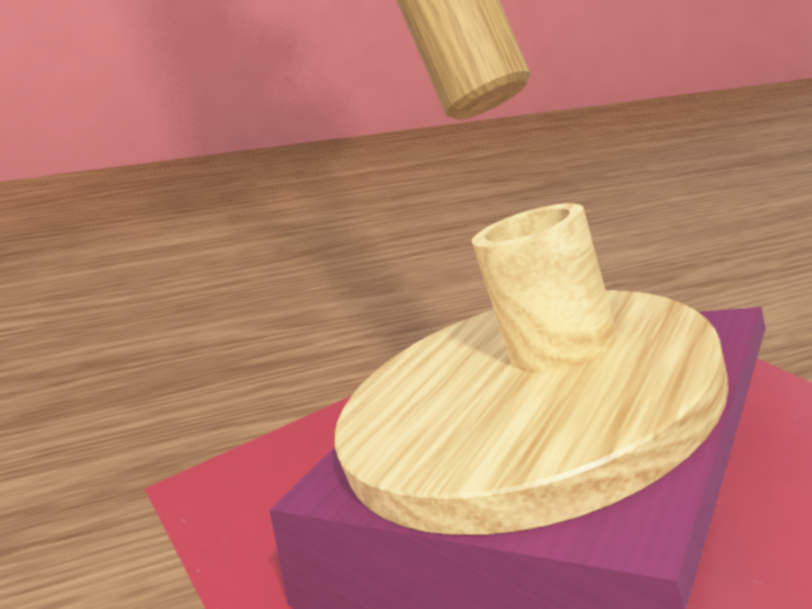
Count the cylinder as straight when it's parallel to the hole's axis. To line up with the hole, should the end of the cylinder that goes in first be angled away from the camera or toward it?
away
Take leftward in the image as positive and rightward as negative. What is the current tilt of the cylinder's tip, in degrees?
-7°
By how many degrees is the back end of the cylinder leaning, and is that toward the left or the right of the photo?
7°, toward the left.
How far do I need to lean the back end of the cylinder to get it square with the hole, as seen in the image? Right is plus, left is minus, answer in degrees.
7°
